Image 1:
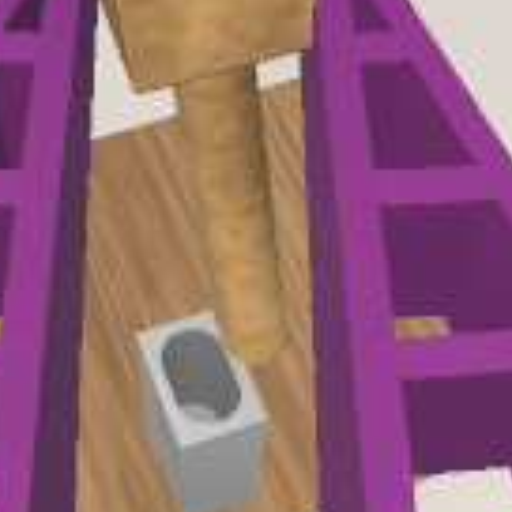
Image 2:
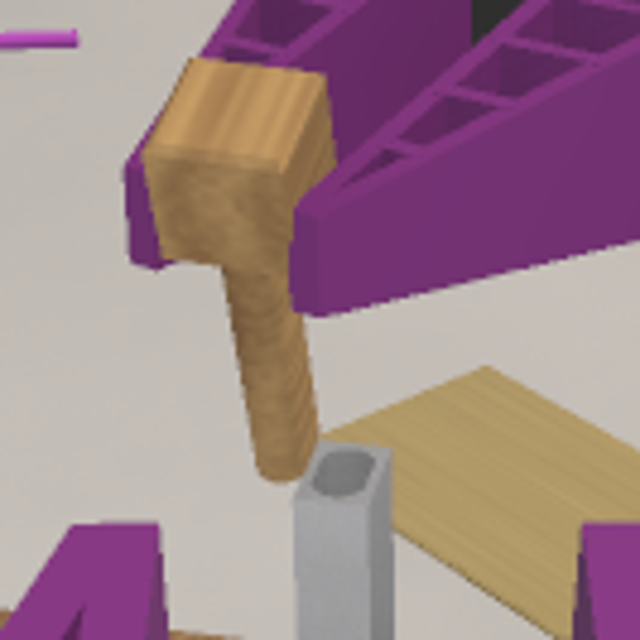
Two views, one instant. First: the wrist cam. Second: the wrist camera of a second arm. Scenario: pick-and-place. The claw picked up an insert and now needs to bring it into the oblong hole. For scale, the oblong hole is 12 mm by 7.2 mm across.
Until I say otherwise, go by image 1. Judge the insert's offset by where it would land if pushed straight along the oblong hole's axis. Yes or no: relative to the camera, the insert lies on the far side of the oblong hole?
Yes
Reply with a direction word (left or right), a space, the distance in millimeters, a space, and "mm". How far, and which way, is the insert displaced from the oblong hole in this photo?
right 5.2 mm
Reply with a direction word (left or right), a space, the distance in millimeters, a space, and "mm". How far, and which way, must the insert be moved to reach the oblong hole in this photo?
left 5.2 mm
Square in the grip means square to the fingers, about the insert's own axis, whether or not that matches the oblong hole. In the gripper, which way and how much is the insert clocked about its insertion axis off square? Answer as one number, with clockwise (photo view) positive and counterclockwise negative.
-15°
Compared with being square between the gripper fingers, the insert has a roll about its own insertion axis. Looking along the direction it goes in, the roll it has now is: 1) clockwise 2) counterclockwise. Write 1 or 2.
2
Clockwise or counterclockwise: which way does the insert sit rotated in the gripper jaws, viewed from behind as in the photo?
Counterclockwise
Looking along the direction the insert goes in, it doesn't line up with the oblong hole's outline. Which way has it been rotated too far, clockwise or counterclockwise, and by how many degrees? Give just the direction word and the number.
clockwise 4
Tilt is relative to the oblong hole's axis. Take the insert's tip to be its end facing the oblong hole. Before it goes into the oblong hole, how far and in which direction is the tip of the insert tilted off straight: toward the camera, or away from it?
18° toward the camera
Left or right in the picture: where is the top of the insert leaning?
Left
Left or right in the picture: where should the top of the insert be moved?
Right
